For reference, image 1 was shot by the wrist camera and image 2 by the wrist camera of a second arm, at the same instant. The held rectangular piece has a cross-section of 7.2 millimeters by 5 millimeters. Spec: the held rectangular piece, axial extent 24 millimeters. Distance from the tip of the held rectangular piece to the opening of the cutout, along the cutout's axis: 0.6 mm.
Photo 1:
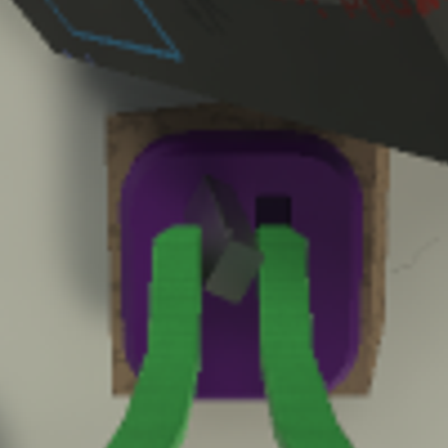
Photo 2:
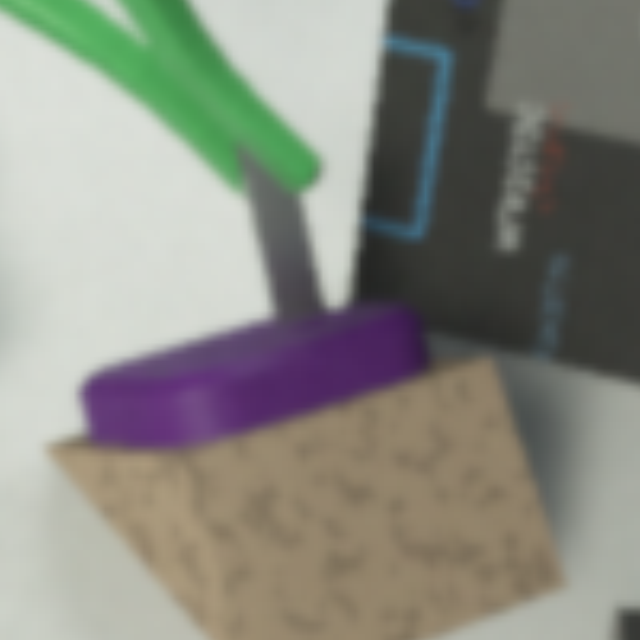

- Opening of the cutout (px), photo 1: [273, 220]
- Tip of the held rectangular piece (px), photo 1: [208, 201]
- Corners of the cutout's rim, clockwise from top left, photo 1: [255, 195], [291, 195], [290, 244], [255, 244]
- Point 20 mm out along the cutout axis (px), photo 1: [279, 265]
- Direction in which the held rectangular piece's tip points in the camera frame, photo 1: [-0.15, -0.29, 0.94]
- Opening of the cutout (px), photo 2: [319, 322]
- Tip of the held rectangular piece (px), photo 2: [299, 313]
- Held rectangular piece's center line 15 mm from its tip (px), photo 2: [276, 206]
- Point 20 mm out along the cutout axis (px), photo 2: [286, 170]
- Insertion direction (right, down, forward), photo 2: [0.23, 0.95, 0.22]
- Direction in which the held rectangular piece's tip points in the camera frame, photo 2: [0.24, 0.89, 0.39]
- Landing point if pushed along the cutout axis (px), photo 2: [300, 317]
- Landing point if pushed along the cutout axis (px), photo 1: [208, 200]
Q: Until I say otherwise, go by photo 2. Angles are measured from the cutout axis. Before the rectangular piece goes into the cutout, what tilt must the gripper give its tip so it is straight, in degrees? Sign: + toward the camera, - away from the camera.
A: +10°
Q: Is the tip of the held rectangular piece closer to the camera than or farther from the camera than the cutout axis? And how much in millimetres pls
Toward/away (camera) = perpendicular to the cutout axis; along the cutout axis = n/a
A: Farther, 9.6 mm
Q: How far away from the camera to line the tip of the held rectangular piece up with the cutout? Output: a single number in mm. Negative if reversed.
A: -9.6
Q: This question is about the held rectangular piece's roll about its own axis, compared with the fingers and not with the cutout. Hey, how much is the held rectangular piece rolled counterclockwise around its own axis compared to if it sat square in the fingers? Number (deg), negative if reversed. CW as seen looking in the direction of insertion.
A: -29
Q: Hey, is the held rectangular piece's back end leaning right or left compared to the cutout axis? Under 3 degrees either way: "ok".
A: ok
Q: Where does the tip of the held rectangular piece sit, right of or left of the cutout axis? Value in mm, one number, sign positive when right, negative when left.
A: -2.3
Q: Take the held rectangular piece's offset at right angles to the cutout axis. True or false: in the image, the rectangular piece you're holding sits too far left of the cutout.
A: True
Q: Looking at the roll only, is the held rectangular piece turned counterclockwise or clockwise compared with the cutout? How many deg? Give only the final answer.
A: Clockwise, 29 degrees
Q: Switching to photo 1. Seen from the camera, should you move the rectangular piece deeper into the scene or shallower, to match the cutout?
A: Deeper
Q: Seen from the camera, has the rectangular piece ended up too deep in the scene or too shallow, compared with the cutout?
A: Too shallow
